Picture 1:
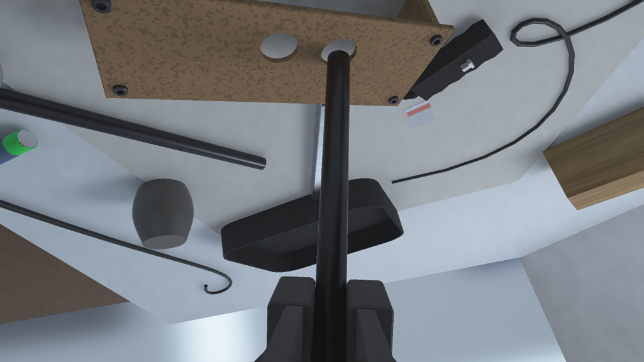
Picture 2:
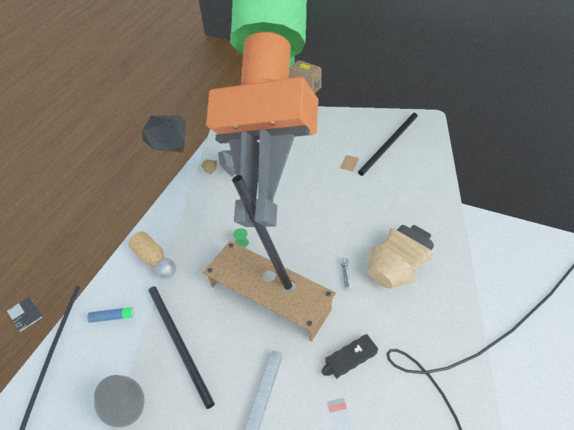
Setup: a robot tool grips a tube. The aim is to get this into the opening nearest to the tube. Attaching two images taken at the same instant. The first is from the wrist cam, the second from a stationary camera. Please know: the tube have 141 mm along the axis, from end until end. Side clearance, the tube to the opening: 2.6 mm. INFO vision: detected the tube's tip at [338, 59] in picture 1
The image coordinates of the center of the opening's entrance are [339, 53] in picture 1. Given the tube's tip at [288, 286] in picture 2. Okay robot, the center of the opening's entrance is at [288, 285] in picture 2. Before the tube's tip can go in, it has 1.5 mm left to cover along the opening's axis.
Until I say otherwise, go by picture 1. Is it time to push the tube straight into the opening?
Not yet. Tilt the tube's tail end 14° right and 5° farther from the camera, pivoting on its tip. Then slide it straight in.
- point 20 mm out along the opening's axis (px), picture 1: [352, 94]
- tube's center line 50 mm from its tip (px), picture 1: [334, 173]
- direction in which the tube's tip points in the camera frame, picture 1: [0.05, -0.89, 0.45]
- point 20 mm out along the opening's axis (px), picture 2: [288, 274]
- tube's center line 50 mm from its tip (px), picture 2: [272, 253]
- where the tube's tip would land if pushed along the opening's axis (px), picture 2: [288, 286]
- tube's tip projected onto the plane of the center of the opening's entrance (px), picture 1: [337, 56]

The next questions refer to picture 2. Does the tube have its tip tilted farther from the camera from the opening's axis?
no

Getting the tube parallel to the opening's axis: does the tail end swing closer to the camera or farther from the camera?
closer
